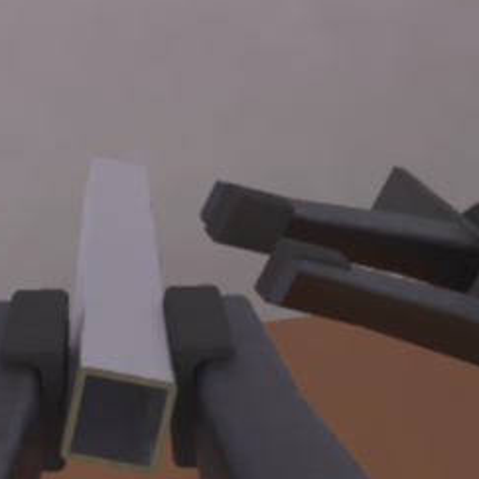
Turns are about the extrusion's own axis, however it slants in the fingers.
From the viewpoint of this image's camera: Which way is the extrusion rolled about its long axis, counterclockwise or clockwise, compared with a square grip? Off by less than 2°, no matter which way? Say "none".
clockwise
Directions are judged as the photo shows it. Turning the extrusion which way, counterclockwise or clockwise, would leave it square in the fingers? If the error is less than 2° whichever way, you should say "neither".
counterclockwise
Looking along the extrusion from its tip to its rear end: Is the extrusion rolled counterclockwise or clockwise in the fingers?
counterclockwise
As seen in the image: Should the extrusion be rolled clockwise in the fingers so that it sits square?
no
